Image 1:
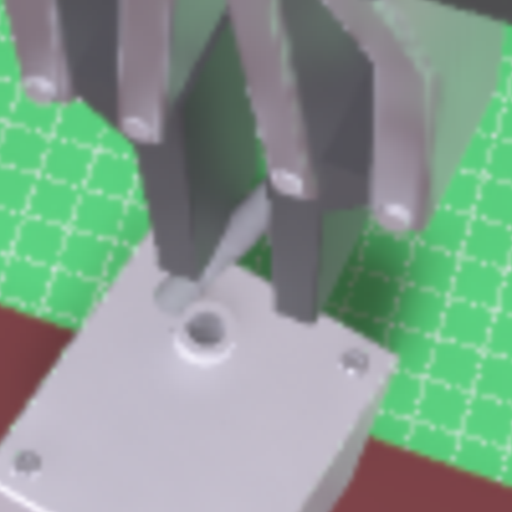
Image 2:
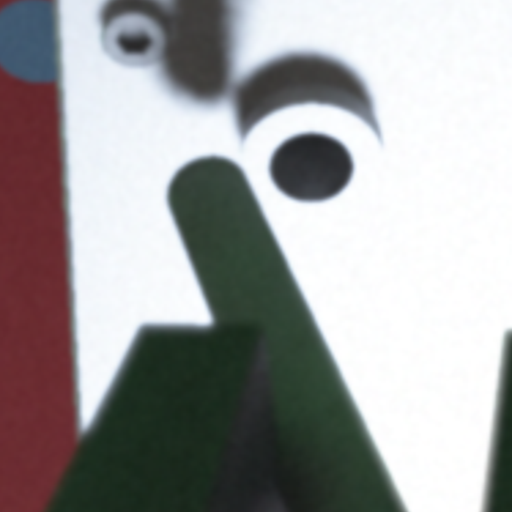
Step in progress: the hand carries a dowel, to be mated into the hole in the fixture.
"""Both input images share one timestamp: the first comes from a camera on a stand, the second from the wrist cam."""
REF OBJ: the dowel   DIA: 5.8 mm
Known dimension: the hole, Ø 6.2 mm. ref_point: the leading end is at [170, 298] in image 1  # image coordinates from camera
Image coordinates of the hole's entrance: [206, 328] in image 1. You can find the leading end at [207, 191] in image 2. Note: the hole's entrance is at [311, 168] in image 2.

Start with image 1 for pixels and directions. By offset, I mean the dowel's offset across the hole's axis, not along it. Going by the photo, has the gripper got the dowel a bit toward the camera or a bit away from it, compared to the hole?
A bit away from the camera, 2.2 mm.

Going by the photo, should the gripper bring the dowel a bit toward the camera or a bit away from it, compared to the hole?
A bit toward the camera, 2.2 mm.

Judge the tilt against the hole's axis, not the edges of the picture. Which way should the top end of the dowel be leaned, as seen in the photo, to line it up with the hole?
Left

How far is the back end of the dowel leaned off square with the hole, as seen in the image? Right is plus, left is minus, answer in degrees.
16°

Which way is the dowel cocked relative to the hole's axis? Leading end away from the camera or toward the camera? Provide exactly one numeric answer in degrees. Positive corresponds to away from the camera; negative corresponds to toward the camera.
0
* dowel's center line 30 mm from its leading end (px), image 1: [243, 226]
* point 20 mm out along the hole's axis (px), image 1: [220, 271]
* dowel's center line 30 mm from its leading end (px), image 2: [316, 441]
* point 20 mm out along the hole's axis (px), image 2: [303, 342]
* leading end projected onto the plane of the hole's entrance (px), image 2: [211, 168]
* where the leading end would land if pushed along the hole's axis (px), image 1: [169, 307]

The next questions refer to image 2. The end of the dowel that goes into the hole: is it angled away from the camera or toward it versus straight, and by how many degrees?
Away from the camera, 6°

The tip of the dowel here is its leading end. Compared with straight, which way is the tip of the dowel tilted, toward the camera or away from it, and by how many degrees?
Away from the camera, 6°
